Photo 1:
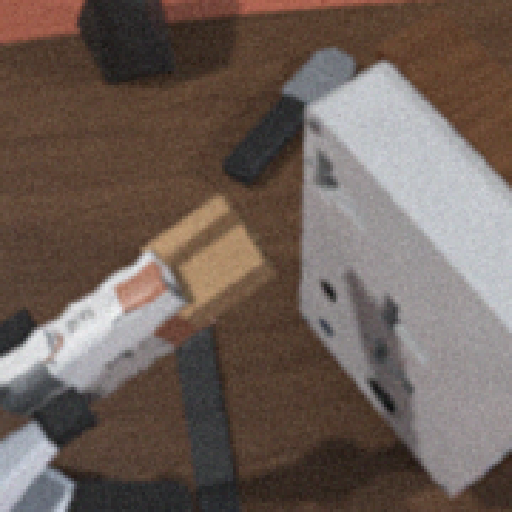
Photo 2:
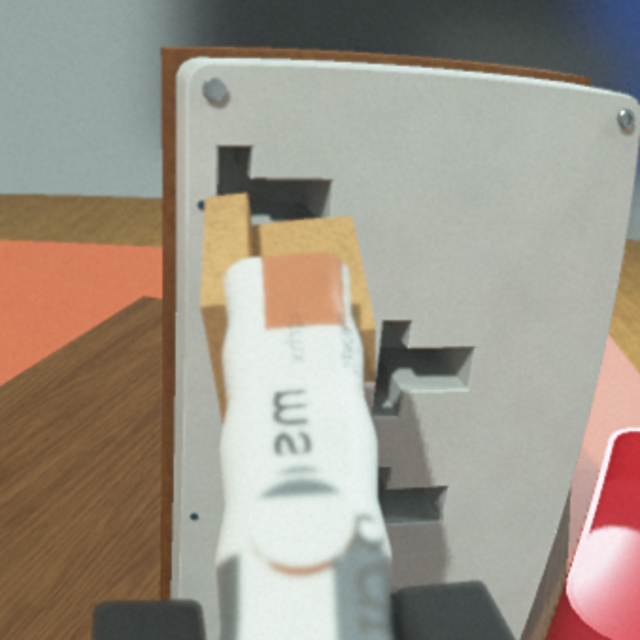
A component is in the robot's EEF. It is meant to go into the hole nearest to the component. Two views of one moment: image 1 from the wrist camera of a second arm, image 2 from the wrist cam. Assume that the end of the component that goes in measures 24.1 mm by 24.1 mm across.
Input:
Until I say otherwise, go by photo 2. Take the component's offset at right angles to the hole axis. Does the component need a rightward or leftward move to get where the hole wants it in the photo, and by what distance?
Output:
Rightward, 4.1 mm
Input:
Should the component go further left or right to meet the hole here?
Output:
right
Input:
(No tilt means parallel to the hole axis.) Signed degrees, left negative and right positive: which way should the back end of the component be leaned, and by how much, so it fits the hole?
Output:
+6.2°
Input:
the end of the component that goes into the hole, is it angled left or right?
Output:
right
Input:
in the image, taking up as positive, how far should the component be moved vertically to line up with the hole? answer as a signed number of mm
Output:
+0.7 mm
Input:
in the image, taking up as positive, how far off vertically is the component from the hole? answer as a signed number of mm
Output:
-0.7 mm
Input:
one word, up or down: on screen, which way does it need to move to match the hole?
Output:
up
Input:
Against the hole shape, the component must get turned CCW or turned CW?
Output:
CW
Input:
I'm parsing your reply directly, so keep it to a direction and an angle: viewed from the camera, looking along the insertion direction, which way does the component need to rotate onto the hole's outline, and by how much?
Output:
clockwise 10.3°
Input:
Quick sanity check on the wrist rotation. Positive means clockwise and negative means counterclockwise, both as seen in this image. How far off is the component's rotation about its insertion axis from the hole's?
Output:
-10.3°
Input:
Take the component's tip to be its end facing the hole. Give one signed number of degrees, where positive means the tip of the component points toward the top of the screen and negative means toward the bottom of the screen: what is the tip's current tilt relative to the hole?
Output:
20.0
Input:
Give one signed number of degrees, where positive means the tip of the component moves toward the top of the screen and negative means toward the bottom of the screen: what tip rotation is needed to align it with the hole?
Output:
-20.0
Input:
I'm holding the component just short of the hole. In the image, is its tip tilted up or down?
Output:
Up
